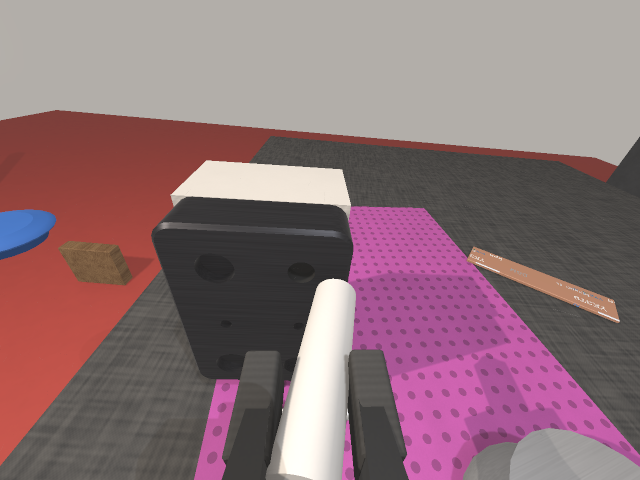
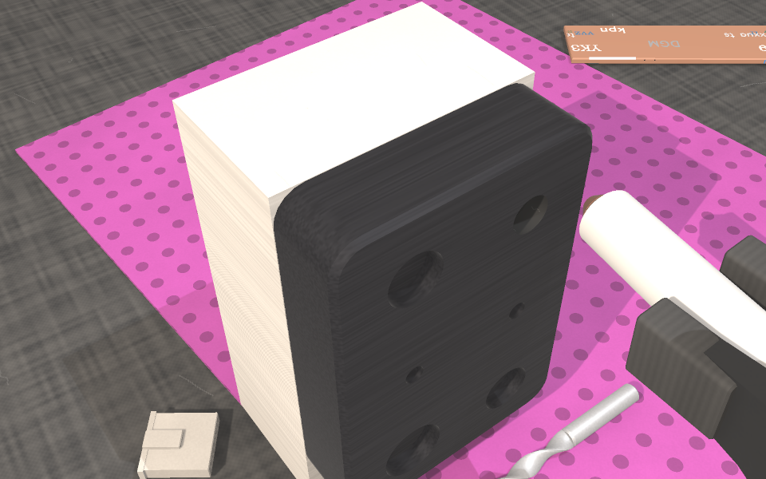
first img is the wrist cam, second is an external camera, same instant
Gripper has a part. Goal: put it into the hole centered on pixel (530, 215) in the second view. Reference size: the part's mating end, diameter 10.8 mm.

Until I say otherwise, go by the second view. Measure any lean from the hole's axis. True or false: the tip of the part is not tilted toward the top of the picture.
False

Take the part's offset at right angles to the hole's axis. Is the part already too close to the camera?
No

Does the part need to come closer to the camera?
Yes.

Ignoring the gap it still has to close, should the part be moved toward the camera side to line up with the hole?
Yes

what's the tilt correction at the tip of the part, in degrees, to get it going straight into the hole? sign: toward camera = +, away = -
+10°

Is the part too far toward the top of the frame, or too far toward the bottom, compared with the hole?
Too far toward the top

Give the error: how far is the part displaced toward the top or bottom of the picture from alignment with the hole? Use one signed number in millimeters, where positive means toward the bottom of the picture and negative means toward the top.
-11.6 mm
